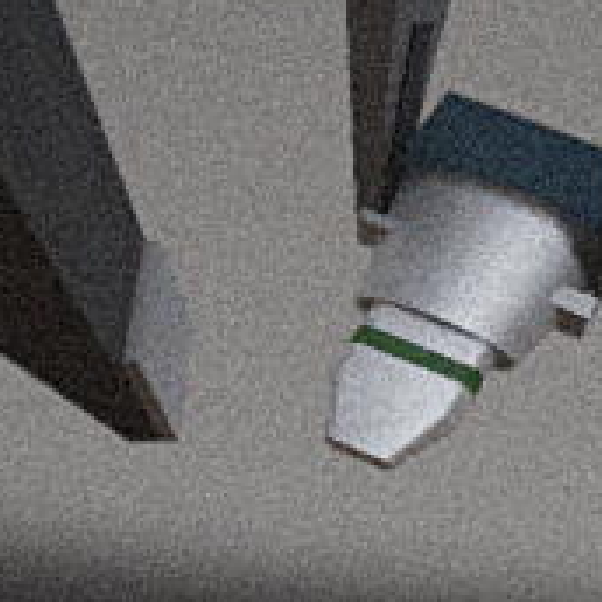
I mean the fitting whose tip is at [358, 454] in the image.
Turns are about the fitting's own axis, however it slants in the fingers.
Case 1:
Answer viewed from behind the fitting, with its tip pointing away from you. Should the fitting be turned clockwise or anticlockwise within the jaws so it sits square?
Clockwise
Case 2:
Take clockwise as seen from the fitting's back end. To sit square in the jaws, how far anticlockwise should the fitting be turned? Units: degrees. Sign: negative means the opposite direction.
-9
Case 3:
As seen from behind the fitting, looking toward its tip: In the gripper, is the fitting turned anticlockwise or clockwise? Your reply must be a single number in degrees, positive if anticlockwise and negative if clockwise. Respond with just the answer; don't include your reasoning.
9
